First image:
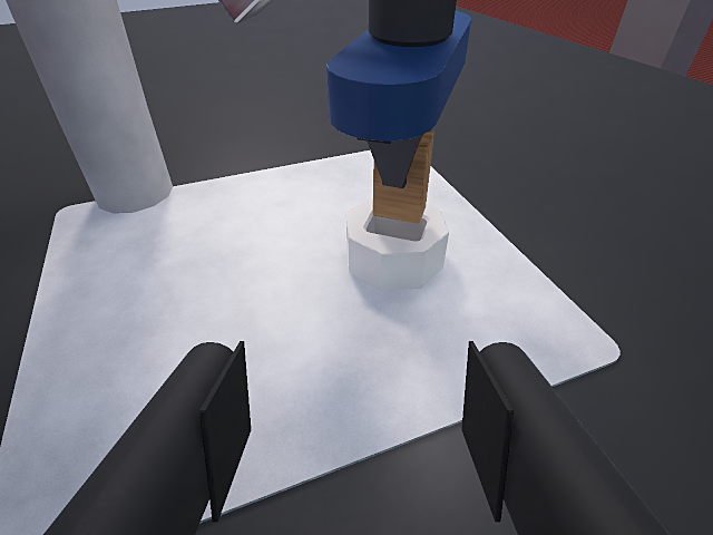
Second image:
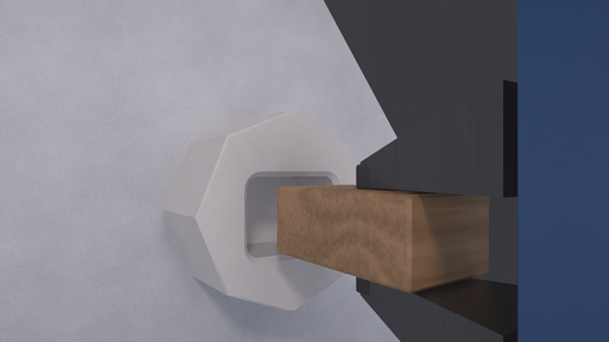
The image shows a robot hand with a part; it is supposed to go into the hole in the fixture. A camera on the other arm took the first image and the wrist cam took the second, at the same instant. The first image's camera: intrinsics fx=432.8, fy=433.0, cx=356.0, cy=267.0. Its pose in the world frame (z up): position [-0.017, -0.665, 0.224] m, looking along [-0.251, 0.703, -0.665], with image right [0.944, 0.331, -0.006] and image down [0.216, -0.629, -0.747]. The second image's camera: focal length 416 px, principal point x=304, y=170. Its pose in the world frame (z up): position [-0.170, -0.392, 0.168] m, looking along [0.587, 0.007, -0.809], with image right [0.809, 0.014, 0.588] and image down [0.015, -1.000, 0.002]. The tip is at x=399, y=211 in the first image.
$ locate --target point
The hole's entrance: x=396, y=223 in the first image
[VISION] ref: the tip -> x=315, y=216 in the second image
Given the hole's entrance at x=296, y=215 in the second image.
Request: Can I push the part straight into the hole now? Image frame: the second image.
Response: Yes. It's lined up and straight, so guide it straight in.
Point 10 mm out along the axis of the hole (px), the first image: x=397, y=212
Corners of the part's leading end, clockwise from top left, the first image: x=381, y=199, x=424, y=207, x=418, y=223, x=373, y=215
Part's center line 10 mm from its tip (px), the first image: x=400, y=199
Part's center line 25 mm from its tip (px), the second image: x=362, y=224
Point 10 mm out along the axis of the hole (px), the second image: x=311, y=217
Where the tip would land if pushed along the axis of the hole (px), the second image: x=298, y=214
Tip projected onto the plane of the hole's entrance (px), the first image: x=398, y=223
